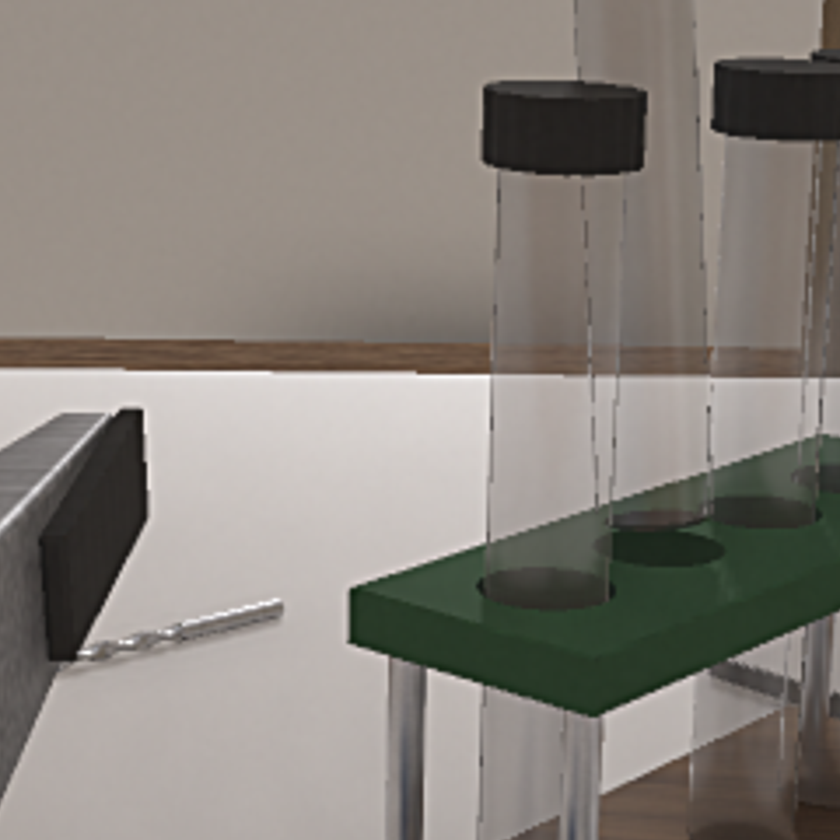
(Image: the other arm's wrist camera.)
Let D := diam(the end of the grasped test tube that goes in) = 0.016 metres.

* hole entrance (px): (659, 547)
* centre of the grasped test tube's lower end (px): (655, 520)
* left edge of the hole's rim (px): (593, 544)
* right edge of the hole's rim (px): (725, 550)
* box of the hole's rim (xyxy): [593, 529, 725, 567]
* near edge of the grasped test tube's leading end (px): (654, 531)
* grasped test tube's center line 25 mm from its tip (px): (647, 337)
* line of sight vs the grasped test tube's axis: 78 degrees
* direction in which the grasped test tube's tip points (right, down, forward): [0.04, 0.98, 0.19]
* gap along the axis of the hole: 4 mm
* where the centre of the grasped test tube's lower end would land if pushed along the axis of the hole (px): (653, 546)
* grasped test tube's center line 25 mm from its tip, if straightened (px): (663, 340)
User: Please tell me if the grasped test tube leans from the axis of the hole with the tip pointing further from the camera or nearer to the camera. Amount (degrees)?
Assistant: 4 degrees nearer
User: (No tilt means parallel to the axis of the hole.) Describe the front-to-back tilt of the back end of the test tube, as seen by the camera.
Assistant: Leaning away from the camera
